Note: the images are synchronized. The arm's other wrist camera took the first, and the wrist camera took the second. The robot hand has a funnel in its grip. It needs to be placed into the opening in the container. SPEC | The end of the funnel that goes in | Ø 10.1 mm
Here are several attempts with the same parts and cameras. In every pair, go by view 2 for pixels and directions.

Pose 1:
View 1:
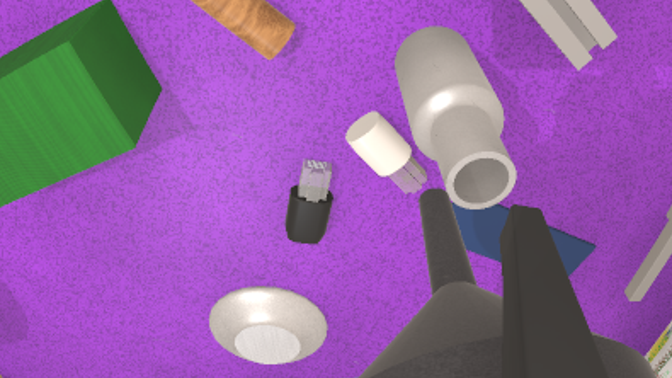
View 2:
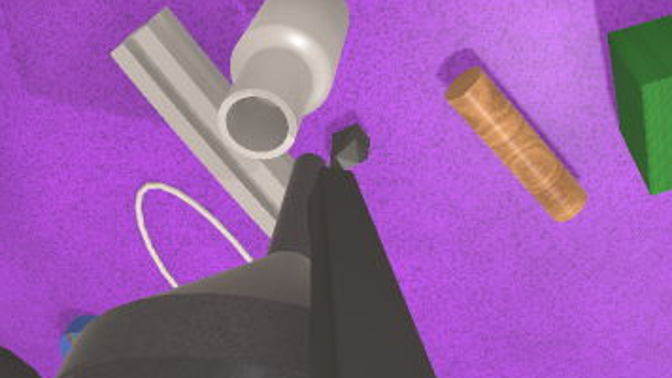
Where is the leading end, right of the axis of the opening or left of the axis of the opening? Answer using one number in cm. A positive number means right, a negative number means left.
1.57
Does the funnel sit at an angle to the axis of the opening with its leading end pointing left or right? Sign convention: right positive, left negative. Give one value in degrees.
-3
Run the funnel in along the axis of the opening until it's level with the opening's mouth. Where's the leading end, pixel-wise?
(316, 144)

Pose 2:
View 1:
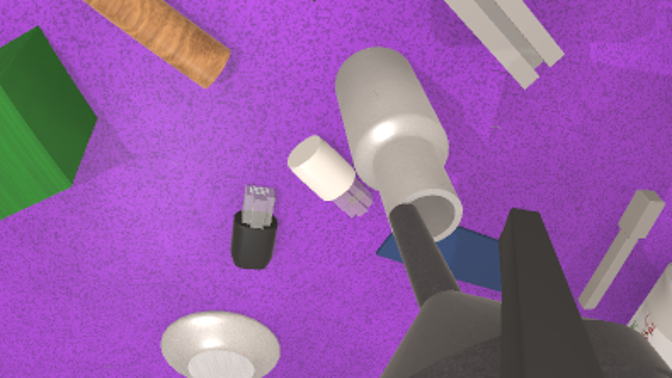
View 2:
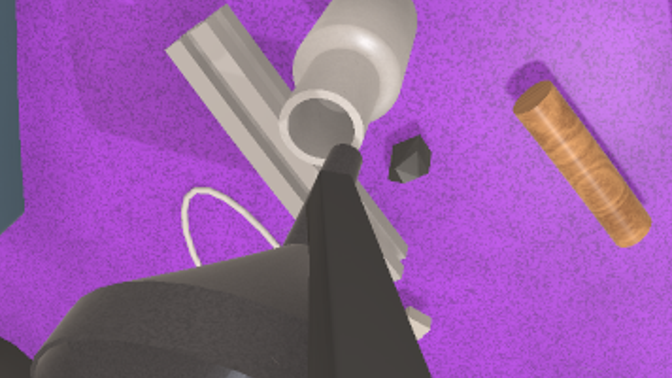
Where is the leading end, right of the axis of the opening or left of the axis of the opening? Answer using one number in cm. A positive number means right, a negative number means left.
0.80
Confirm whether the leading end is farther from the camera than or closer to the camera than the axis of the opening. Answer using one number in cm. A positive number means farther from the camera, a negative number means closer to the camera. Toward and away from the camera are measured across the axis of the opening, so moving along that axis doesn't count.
0.28
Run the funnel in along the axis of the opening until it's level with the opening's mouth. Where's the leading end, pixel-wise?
(347, 151)

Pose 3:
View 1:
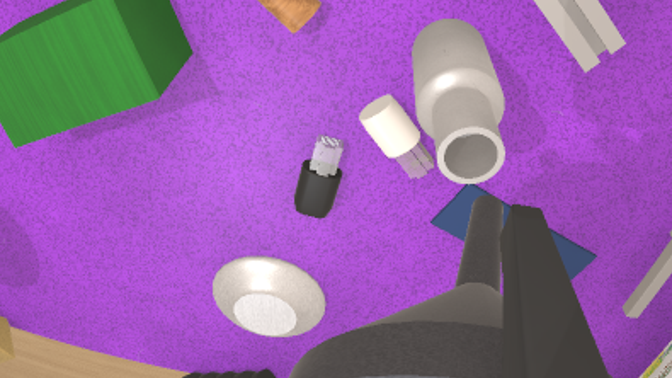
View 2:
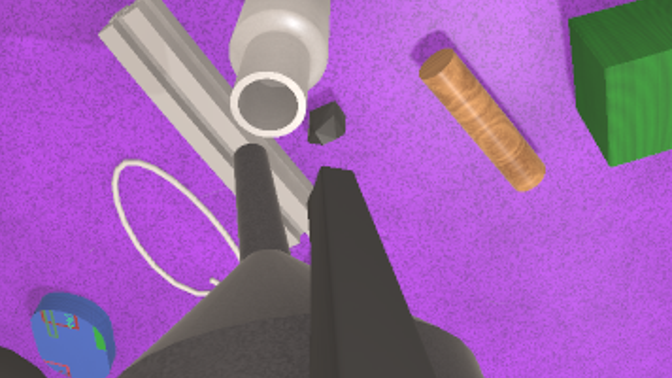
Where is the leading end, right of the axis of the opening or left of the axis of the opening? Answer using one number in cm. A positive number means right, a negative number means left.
-0.15
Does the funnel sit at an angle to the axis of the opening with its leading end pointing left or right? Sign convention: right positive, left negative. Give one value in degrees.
-12
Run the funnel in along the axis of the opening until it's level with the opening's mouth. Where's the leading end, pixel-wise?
(262, 104)
